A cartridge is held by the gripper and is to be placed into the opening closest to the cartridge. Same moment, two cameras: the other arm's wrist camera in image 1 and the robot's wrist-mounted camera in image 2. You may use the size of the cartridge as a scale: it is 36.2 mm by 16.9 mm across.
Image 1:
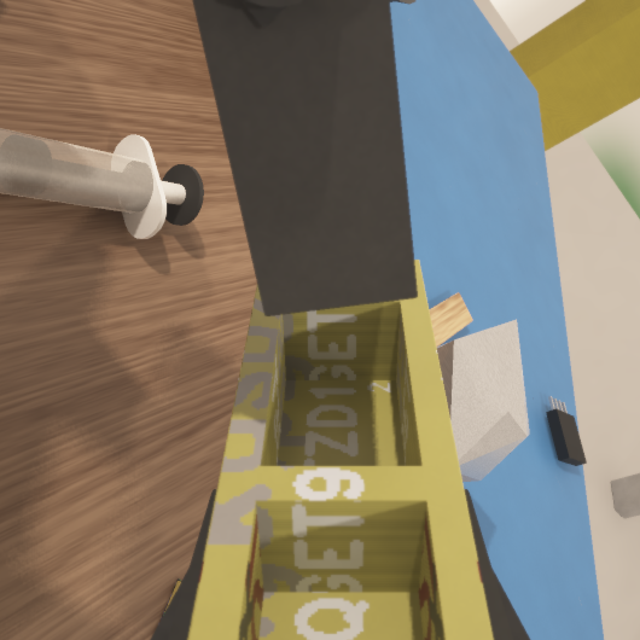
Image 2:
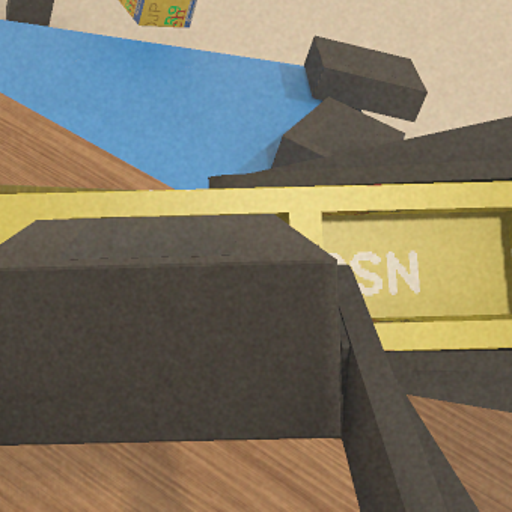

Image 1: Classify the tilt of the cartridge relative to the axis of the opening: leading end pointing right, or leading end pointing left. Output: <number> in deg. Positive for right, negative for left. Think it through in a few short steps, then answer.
Leading end at x=341, y=239
20 mm back along its center line: x=317, y=81
If it were straight, that would be at x=341, y=80
The difference has a component of 24.3 px left
At about 8.69 px/mm, that's 24.3 / 8.69 = 2.8 mm
Its rear end leans asin(2.8 / 20) = 8° that way, so its leading end points right
Answer: +8
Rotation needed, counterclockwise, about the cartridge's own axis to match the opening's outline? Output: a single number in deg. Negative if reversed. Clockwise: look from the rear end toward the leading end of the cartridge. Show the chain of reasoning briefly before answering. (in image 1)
Across its leading end, its midline runs from x=277, y=247 to x=405, y=230
Matched to the opening, that would run from x=277, y=247 to x=405, y=230
So it's rolled about 0°
Answer: 0
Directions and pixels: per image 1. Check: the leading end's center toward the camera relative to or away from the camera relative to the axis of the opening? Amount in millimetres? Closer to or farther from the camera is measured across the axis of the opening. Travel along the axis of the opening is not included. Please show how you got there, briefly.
Leading end at x=341, y=239, opening at x=341, y=370
Gap along the axis ≈ 18.0 mm
Pushed straight in, it lands at x=341, y=353
Its miss has a component of 17.2 px away from the camera
Scale that way ≈ 4.06 px/mm
Offset = 17.2 / 4.06 = 4.2 mm
Answer: Away, 4.2 mm
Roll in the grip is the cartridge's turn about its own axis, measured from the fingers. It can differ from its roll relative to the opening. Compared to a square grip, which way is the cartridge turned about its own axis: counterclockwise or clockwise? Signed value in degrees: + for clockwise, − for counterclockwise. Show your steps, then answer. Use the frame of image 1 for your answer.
Across its leading end, its midline runs from x=277, y=247 to x=405, y=230
Square in the fingers, that would run from x=277, y=247 to x=405, y=230
So it's rolled about 0°
Answer: 0
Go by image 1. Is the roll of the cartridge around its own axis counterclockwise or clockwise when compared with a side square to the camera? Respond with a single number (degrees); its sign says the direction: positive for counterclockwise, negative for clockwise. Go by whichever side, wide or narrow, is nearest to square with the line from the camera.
-4
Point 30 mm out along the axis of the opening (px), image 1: x=341, y=160
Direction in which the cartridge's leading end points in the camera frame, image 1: [0.14, 0.83, 0.54]
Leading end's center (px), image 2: x=156, y=272
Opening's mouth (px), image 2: x=180, y=271
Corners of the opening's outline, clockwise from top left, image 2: x=68, y=218, x=289, y=212, x=295, y=325, x=69, y=331
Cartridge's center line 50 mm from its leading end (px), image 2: x=152, y=350
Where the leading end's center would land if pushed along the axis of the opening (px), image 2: x=155, y=271
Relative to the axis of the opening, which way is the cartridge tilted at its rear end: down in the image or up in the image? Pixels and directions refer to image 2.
Down
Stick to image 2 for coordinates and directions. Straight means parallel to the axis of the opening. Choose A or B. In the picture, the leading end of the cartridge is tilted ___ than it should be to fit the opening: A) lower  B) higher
B
